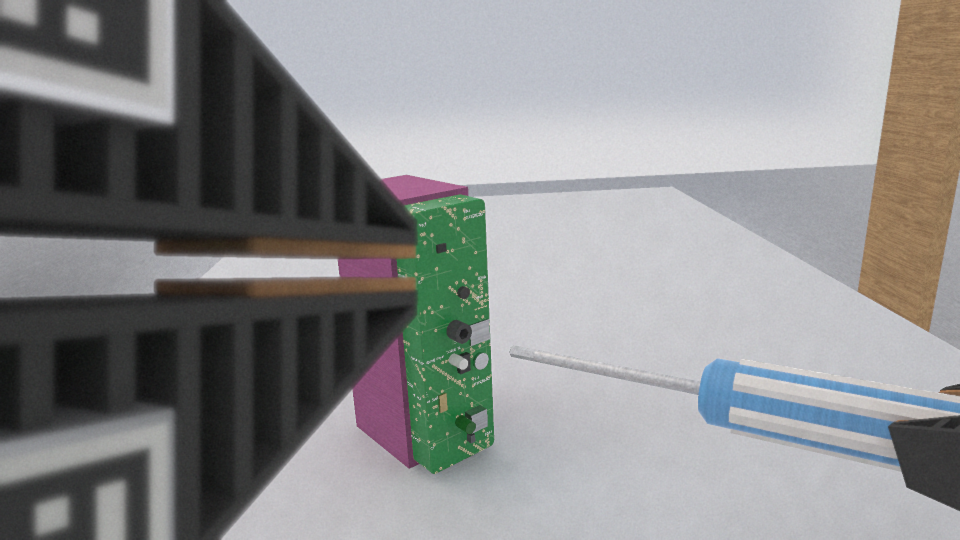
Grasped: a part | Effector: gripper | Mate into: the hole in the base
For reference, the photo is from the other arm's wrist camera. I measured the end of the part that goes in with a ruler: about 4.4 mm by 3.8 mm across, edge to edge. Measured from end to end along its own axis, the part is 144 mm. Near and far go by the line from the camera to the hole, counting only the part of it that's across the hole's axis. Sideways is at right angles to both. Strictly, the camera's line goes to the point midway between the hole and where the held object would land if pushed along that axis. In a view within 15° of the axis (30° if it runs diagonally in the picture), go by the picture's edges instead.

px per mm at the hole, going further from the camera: 1.8
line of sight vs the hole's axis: 42.6°

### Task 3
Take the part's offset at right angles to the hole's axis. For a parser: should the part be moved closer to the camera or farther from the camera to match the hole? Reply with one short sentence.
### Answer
It should be moved closer to the camera.

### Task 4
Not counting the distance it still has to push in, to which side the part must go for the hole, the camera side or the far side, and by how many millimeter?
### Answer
To the camera side, 2 mm.
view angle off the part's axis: 64.9°

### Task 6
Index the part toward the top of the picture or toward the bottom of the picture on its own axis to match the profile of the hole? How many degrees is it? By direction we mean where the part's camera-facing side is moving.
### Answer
Hard to tell from this view: probably between 18.0° up and 11.0° down. A closer look or another angle would help.

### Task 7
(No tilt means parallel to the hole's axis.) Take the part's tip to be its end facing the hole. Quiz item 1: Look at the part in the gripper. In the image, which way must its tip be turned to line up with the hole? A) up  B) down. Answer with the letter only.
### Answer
A
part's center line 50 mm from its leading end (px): [644, 377]

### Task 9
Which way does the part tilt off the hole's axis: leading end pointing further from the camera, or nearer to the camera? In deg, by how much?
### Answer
nearer, 17.2°

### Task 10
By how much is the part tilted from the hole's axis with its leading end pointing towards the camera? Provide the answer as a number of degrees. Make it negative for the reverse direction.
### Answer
17.2
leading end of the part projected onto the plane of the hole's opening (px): [468, 330]

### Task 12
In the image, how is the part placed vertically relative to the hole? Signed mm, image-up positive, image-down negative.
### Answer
+2 mm
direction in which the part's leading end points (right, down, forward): [-0.87, -0.12, 0.49]
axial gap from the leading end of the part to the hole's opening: 26 mm
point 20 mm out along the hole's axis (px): [496, 349]
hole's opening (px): [463, 333]
